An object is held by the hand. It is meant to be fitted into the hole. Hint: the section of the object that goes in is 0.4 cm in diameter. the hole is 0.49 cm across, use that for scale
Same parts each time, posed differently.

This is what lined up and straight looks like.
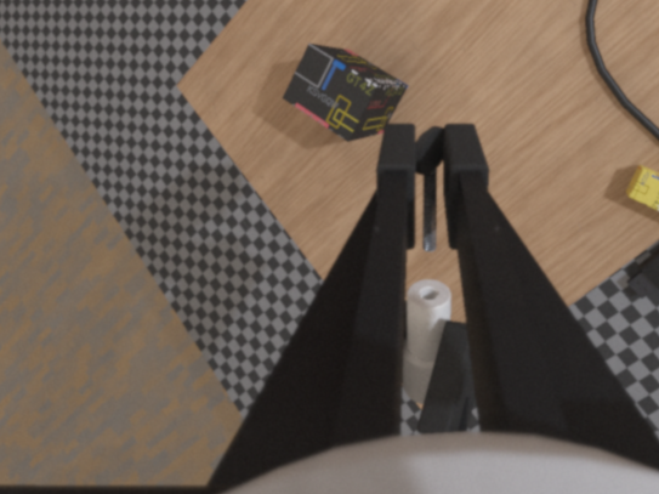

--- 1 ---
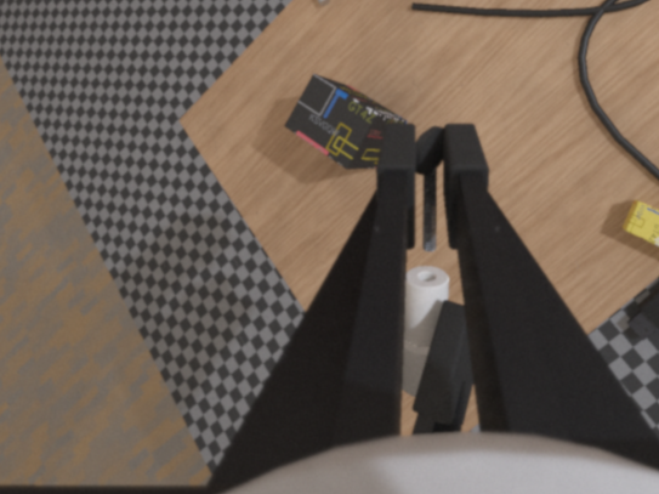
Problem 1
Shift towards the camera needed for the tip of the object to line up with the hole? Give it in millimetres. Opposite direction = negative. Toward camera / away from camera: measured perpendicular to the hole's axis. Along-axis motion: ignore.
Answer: -3.8
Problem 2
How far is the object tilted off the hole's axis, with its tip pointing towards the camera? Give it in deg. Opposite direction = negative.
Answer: -9
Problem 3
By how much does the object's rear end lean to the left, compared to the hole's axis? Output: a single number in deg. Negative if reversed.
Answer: 1

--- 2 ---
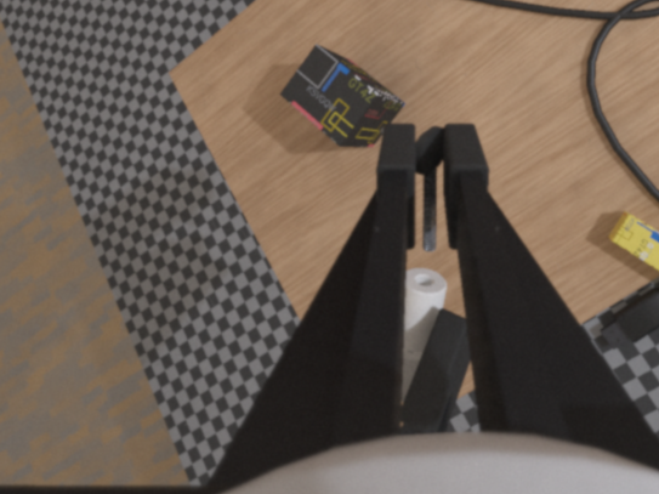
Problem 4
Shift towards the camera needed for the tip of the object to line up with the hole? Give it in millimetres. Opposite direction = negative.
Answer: 2.0
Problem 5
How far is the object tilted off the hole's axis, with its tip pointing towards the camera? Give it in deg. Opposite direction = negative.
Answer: -7
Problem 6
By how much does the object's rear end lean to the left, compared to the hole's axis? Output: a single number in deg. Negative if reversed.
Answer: 8

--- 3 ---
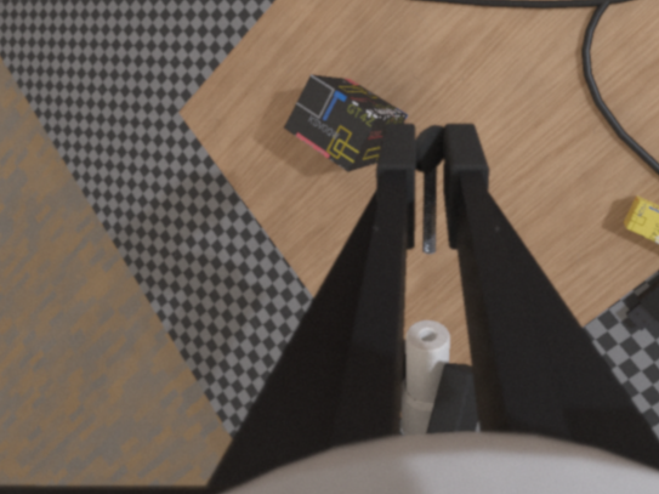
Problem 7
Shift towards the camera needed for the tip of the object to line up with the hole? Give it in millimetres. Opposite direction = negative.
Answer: -1.3
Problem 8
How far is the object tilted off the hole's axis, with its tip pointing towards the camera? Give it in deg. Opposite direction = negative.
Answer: 2
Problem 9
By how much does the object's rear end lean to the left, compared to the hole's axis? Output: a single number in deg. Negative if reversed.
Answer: 0

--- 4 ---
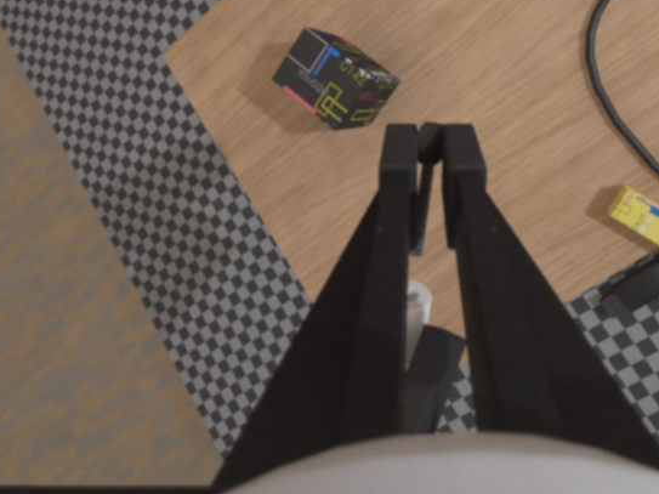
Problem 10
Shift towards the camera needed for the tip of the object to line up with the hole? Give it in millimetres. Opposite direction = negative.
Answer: -3.0
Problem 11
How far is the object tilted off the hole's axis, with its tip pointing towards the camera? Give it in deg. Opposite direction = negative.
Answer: 18
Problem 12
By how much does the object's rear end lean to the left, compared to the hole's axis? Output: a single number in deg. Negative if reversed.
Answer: -1

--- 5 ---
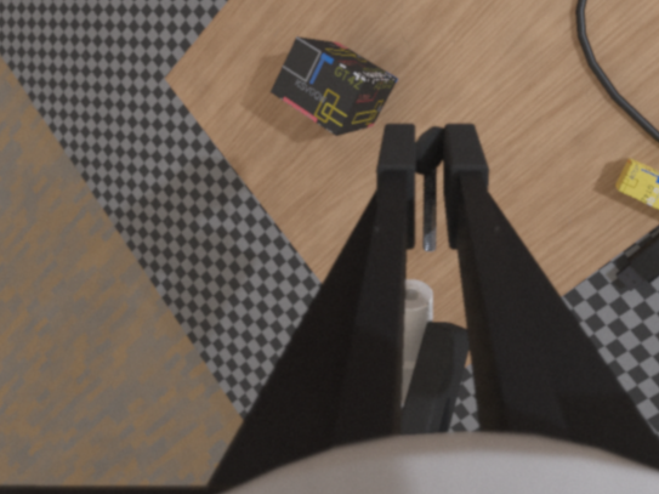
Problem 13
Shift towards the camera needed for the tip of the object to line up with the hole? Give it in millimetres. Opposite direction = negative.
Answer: 1.5
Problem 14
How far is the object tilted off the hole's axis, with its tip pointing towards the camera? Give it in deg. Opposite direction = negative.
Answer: 1
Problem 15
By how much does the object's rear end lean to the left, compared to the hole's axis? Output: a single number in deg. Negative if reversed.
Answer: 0

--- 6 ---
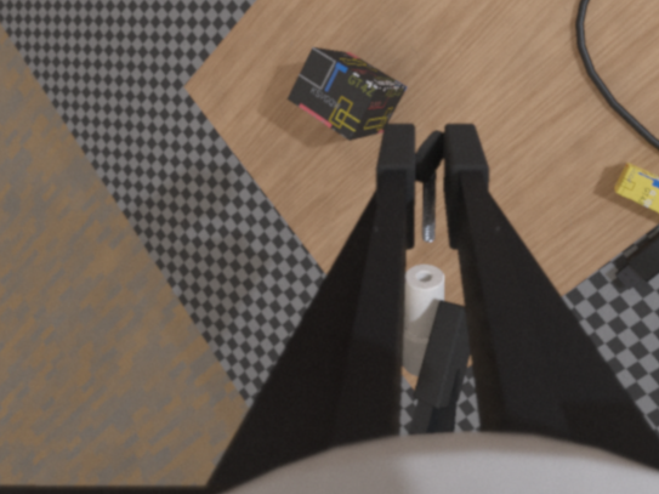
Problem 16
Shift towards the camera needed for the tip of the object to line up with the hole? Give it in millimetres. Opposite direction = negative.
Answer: -8.2
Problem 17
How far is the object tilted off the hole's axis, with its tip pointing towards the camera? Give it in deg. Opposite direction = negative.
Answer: -13
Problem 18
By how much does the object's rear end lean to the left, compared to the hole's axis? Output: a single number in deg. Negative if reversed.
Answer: 0

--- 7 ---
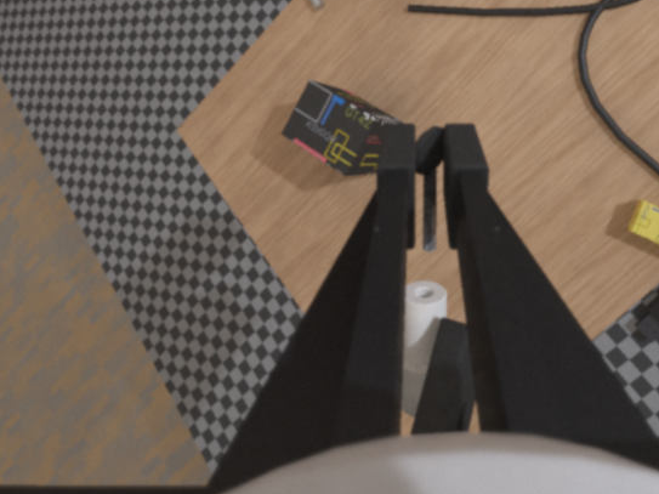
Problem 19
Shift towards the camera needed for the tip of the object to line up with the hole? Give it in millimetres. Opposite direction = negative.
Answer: 1.4
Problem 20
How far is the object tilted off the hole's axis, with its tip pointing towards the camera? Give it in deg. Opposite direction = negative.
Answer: -8
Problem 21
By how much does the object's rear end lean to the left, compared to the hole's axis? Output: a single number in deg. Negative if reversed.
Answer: 0
